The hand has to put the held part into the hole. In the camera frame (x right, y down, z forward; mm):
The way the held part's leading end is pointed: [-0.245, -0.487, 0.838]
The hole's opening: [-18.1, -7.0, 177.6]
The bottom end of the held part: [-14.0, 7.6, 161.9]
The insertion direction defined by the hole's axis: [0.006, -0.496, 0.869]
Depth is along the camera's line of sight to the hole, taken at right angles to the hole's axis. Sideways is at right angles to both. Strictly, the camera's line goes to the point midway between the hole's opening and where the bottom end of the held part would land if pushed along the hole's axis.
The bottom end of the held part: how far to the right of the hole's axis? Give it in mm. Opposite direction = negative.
+5.1
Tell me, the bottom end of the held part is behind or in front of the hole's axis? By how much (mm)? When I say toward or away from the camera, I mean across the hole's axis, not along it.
4.0 mm behind
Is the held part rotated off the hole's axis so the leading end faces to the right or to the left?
left
